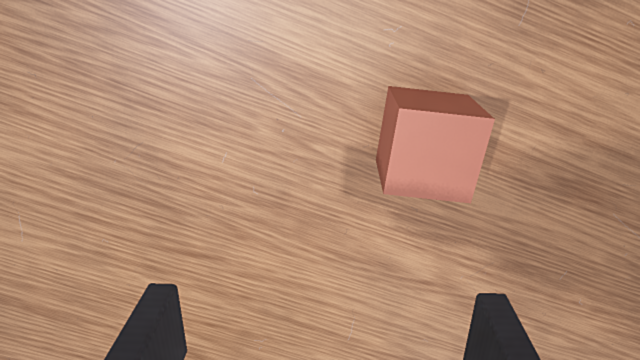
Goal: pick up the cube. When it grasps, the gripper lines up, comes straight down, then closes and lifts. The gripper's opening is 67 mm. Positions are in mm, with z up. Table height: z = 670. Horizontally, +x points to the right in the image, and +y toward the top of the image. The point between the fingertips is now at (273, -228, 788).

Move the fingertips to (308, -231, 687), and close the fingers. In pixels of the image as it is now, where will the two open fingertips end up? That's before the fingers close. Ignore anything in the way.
(332, 164) and (483, 168)

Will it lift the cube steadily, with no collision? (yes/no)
yes

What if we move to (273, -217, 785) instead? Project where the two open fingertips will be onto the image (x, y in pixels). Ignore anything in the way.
(180, 276) and (472, 284)
